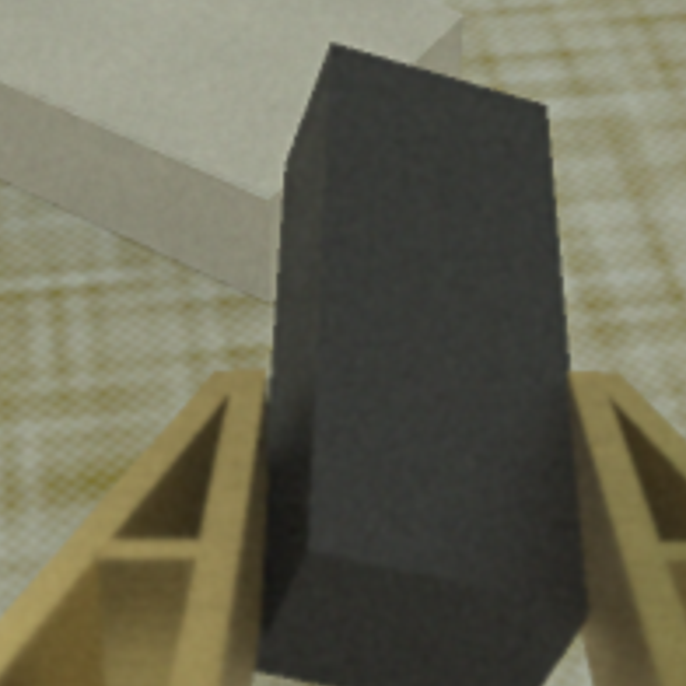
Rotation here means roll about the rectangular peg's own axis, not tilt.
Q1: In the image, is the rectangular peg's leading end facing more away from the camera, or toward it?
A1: away

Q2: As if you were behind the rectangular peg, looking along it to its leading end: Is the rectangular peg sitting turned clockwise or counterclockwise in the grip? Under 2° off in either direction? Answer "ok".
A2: clockwise
